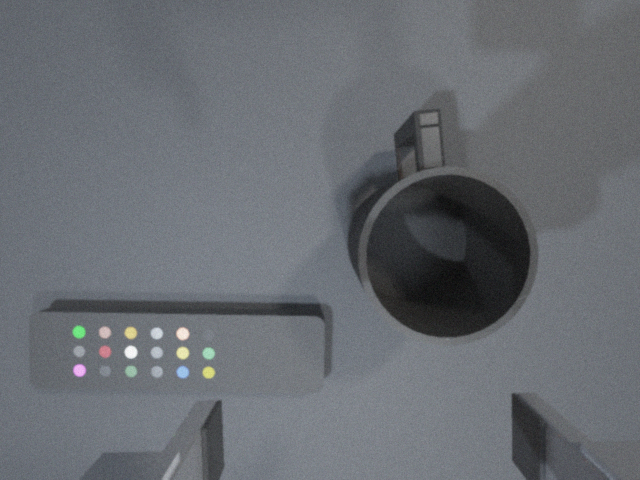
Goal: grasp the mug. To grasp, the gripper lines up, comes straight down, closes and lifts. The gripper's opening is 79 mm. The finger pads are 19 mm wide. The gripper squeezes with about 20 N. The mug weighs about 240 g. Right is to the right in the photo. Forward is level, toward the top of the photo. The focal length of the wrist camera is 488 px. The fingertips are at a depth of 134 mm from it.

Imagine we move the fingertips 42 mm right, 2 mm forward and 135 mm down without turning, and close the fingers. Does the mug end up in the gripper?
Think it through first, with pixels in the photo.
Open fingertips: (350, 319) and (494, 315)
Their height above the table: 49 mm
Way in: clear.
The fingers overlap it by 52 mm from their tips.
They only catch its edge, so the first finger pushes it aside.
Answer: No.

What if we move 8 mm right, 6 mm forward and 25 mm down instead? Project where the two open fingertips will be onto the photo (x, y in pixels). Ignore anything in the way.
(263, 381) and (506, 375)

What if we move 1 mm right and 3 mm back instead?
(228, 443) and (516, 437)

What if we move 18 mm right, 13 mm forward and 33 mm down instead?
(296, 352) and (529, 346)

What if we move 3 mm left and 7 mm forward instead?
(210, 407) and (499, 400)
